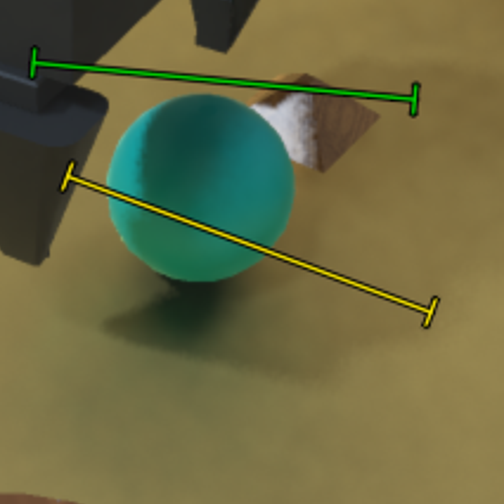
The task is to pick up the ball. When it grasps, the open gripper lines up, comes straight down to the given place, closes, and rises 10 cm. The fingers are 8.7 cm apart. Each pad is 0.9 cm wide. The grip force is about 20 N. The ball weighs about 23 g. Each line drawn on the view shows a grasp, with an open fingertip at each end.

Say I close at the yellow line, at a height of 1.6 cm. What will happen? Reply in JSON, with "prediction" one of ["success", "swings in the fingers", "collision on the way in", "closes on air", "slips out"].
{"prediction": "success"}
